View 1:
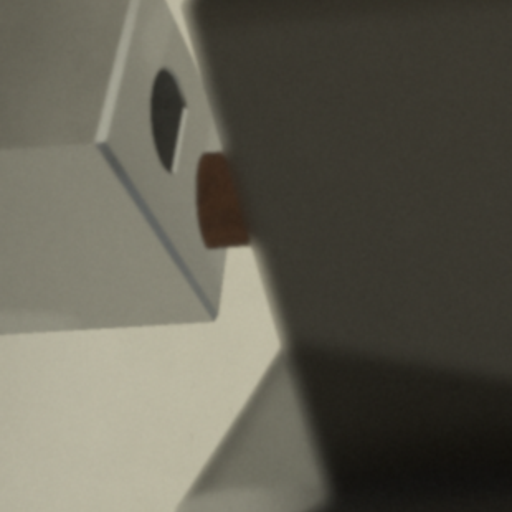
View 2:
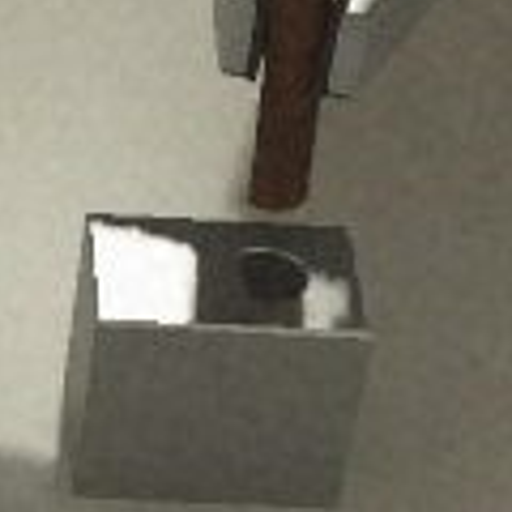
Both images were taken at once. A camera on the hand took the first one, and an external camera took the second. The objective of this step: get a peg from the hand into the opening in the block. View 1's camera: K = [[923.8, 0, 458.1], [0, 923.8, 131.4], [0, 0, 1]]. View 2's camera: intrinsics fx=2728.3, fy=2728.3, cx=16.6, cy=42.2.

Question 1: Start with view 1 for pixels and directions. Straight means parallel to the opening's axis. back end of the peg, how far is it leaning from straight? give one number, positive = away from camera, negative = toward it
+4°

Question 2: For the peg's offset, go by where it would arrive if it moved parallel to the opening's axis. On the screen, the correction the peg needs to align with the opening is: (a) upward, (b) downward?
(a) upward

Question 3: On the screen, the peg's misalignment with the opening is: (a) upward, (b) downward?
(b) downward

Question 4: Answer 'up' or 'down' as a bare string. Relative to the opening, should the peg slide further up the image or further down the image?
up

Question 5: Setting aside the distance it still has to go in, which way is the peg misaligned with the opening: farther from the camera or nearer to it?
Nearer
